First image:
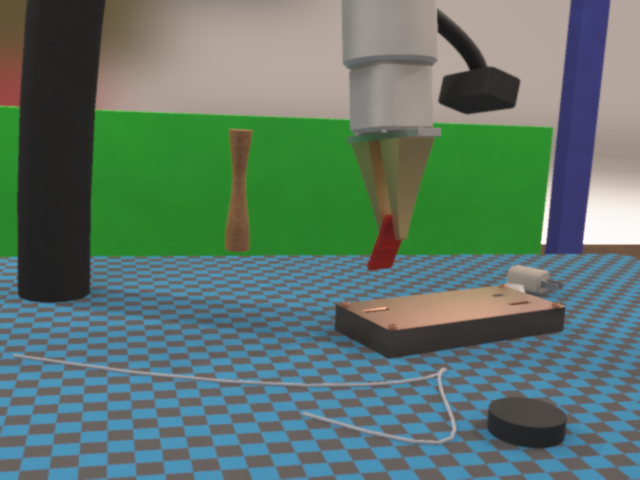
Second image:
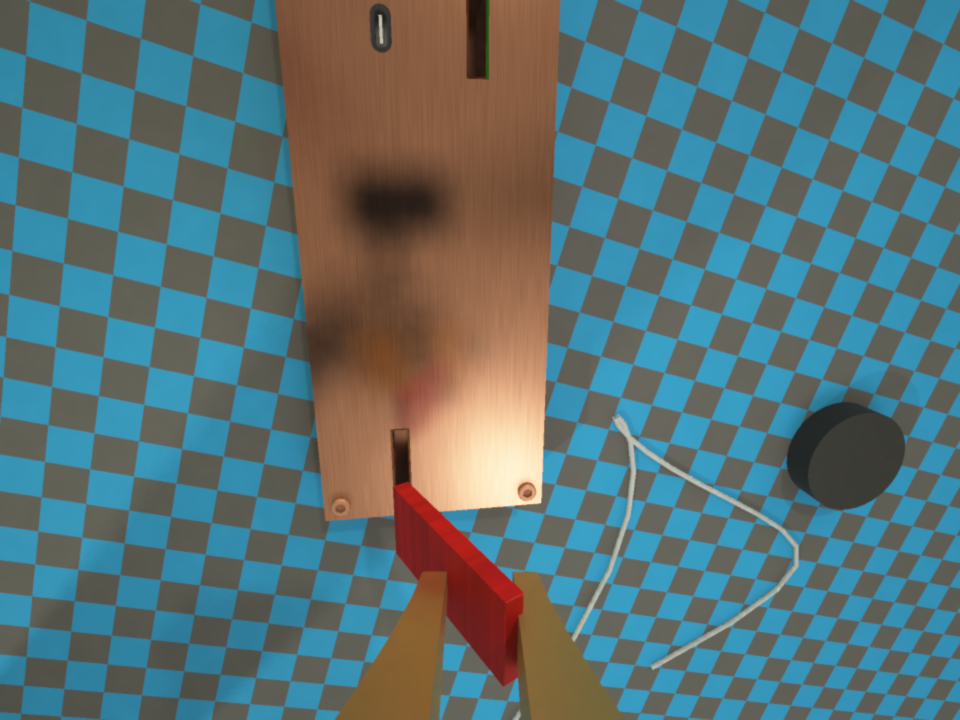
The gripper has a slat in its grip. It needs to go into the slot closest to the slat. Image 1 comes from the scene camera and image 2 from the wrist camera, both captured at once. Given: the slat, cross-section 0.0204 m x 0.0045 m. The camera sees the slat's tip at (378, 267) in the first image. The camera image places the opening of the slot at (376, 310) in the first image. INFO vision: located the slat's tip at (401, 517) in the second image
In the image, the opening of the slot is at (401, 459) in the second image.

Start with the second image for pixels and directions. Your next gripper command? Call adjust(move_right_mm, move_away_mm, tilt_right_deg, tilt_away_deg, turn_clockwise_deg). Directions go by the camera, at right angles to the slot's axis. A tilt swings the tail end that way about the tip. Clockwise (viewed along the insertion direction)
adjust(0.0, -0.1, -26, 0, 0)
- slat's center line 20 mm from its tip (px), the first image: (386, 247)
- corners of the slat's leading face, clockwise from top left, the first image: (366, 267), (388, 265), (391, 268), (369, 270)
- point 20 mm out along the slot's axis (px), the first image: (378, 284)
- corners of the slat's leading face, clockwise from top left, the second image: (392, 486), (407, 481), (410, 546), (395, 552)
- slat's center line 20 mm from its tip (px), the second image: (438, 558)
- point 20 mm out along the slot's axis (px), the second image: (401, 491)
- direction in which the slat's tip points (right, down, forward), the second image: [-0.56, -0.24, 0.79]
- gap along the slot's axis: 0.0333 m
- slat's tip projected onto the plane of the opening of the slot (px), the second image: (401, 460)
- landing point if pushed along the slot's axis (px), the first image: (376, 310)
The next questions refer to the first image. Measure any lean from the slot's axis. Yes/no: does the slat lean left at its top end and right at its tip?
no
